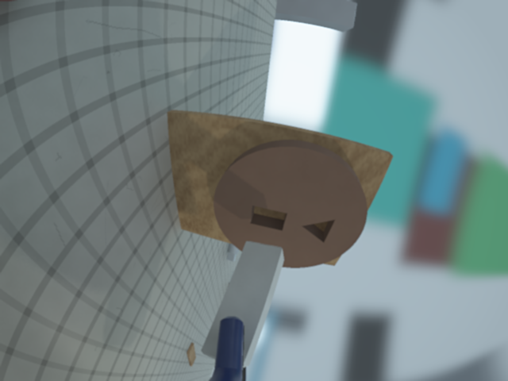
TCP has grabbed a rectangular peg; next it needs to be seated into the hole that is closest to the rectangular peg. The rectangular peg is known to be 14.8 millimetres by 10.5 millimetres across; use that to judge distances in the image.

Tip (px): [266, 249]
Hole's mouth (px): [267, 218]
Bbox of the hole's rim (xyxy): [250, 205, 287, 230]
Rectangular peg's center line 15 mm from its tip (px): [254, 282]
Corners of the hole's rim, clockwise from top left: [252, 205], [287, 213], [282, 230], [250, 223]
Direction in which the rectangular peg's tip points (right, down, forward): [0.32, -0.71, 0.63]
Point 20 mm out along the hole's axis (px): [258, 253]
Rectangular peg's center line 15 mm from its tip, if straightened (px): [258, 279]
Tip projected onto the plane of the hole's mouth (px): [271, 227]
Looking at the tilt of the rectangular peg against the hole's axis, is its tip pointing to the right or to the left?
Right
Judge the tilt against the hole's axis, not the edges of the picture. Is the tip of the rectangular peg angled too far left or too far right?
Too far right
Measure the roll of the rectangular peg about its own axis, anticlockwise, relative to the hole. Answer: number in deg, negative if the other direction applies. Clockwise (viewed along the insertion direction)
+13.6
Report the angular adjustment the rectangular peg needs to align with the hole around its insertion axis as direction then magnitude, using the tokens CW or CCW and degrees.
CW 13.6
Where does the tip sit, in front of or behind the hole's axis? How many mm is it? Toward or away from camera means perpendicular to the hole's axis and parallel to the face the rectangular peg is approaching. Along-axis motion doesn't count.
5.1 mm behind
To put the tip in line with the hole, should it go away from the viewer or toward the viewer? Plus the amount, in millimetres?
5.1 mm toward
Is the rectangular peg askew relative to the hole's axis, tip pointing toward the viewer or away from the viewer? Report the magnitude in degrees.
14.3° toward
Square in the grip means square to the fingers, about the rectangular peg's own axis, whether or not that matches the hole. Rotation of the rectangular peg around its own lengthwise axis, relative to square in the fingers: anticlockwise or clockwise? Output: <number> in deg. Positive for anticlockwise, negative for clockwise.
+2.0
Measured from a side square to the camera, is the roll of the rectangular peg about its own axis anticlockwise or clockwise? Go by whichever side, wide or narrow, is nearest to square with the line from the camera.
Anticlockwise
